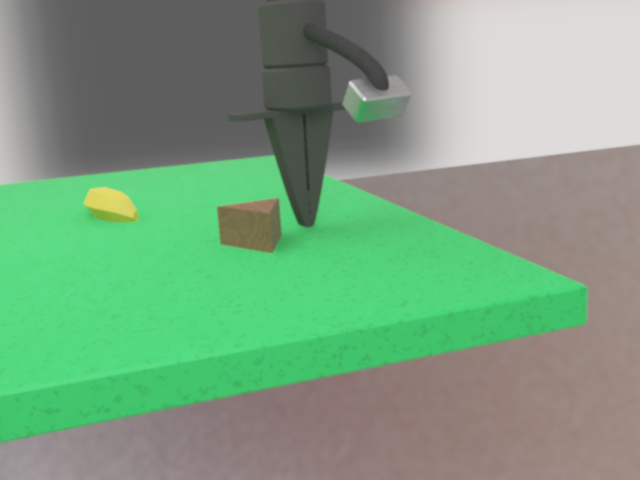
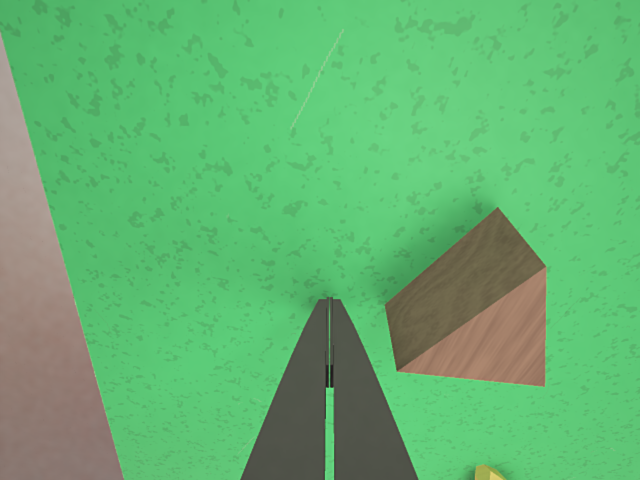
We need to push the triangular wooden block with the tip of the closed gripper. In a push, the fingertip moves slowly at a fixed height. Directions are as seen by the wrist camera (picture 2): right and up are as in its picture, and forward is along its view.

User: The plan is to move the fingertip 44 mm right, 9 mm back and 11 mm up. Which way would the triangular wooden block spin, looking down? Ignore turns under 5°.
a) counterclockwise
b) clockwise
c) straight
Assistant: a
